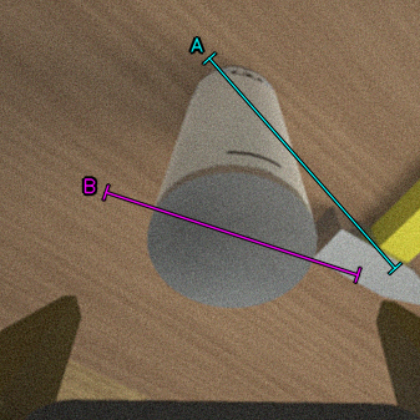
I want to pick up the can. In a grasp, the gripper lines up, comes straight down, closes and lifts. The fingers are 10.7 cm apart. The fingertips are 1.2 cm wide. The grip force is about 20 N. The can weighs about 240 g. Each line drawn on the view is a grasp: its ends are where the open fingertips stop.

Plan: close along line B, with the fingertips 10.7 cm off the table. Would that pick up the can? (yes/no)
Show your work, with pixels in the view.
Open fingertips: (106, 192) and (357, 275)
Way in: clear.
The fingers overlap it by 2.7 cm from their tips.
Width at the pads: 5.2 cm
Once gripped, the pads press on it about 10° from head-on.
Weight: about 240 g
Center of mass: (233, 157), 1.4 cm horizontally from the middle of where it's gripped
The pads can hold that.
Answer: yes
